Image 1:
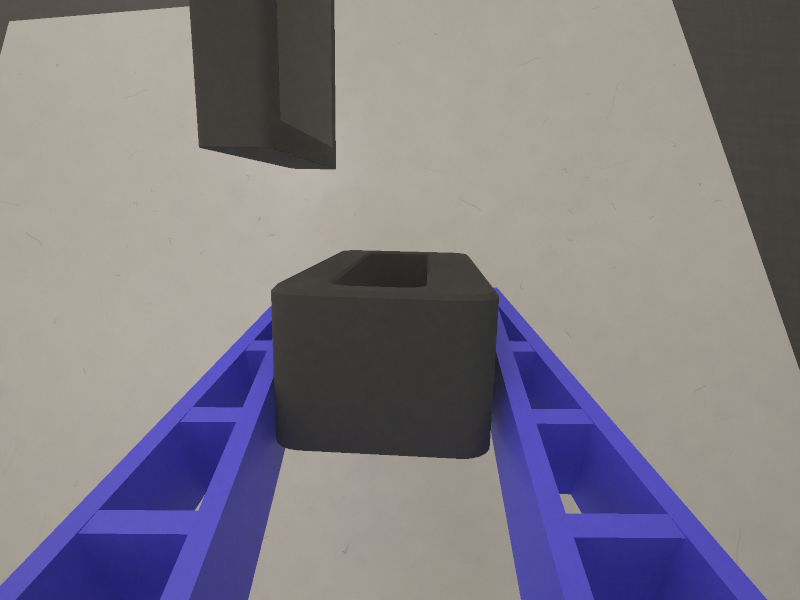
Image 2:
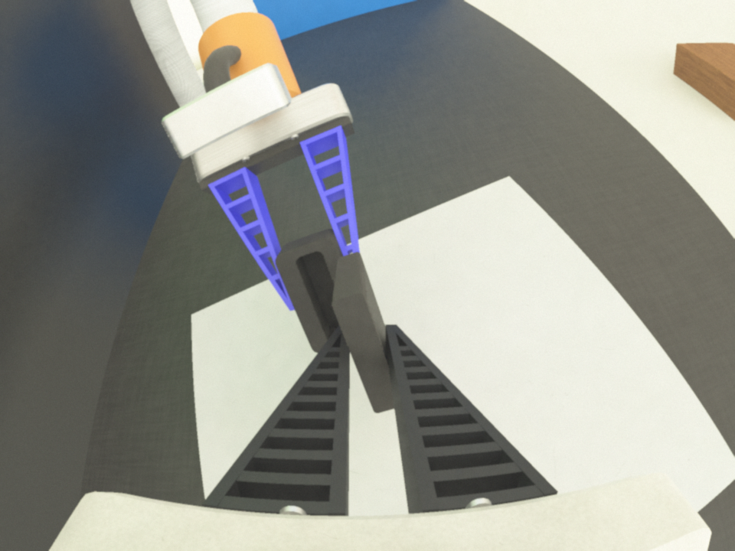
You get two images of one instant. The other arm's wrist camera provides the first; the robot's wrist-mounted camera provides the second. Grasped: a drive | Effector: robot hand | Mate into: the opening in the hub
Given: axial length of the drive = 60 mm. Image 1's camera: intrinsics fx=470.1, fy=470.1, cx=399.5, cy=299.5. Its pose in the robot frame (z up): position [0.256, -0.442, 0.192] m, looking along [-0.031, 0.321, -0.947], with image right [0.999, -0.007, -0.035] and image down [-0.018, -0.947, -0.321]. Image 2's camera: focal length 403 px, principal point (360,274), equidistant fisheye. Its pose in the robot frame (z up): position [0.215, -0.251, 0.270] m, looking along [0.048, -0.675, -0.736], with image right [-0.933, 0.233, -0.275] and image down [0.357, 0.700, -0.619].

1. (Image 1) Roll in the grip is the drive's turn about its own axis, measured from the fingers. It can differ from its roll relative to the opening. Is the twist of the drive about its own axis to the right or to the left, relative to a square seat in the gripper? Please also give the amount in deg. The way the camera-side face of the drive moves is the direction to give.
Right, 18°
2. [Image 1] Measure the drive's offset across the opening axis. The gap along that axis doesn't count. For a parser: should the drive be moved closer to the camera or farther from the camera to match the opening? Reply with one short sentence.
It should be moved closer to the camera.
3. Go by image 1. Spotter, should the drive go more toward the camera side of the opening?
Yes
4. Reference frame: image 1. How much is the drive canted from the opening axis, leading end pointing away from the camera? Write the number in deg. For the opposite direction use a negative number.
1
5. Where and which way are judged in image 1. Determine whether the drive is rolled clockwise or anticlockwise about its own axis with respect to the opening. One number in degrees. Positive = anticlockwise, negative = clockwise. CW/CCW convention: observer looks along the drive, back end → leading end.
0
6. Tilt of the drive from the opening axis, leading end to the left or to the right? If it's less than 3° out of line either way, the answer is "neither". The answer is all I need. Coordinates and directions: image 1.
neither
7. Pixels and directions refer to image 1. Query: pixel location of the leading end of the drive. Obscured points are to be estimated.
(284,161)
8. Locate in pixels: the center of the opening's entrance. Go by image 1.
(391,264)
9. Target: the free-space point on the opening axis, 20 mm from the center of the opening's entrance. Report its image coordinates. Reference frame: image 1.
(392,169)
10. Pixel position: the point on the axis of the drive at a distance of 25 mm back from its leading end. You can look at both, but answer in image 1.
(280,31)
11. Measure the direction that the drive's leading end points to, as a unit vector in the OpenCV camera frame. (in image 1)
[-0.02, 0.98, 0.21]
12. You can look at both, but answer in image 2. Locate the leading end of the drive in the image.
(364,301)
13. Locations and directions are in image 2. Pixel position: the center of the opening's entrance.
(325,299)
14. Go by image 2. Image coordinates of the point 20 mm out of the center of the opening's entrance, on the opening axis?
(322,313)
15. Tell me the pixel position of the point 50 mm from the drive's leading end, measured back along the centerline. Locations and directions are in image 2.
(368,346)
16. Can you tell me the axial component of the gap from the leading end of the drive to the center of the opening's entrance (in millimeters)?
21 mm
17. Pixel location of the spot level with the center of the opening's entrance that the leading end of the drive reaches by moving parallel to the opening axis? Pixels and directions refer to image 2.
(363,287)
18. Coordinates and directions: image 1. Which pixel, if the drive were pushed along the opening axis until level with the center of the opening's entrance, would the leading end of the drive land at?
(286,261)
